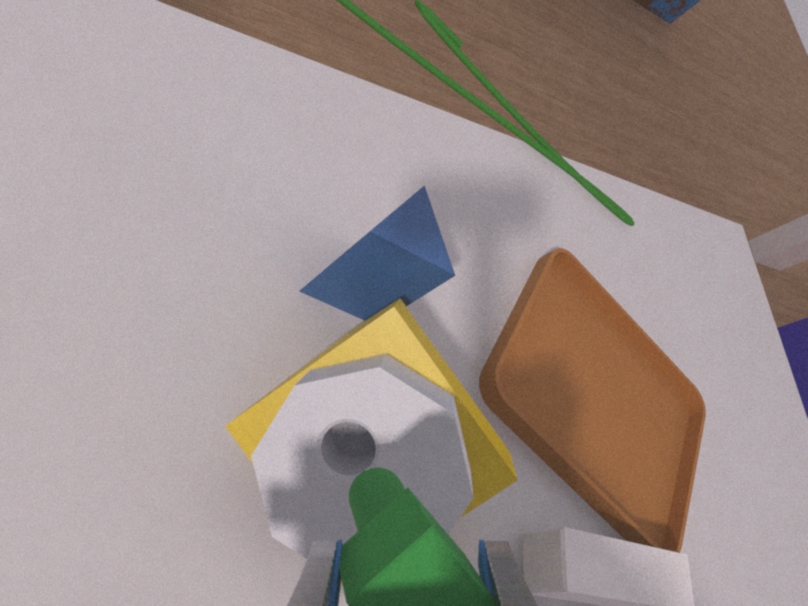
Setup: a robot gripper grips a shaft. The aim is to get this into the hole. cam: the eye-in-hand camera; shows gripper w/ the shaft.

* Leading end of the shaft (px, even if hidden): (375, 492)
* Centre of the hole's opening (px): (347, 450)
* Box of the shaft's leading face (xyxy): [355, 472, 395, 512]
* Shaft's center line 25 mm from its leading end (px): (390, 526)
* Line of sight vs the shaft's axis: 19.7°
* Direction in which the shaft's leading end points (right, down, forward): [-0.18, -0.03, 0.98]
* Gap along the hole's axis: 20 mm
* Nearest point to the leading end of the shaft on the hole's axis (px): (336, 474)
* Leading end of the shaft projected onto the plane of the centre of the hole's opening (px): (382, 466)
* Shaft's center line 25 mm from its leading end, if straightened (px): (363, 534)
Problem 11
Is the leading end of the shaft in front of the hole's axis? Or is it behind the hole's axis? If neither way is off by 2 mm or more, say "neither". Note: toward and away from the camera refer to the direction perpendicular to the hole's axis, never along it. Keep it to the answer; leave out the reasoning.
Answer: neither
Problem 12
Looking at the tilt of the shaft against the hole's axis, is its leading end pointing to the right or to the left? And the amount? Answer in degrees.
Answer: 12.0° left
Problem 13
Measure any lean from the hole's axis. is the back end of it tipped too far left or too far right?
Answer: right
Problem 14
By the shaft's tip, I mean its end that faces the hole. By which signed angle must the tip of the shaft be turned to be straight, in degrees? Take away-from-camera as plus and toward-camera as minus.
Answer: -8.8°
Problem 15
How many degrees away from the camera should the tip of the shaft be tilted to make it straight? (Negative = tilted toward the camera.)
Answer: -8.8°
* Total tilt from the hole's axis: 14.9°
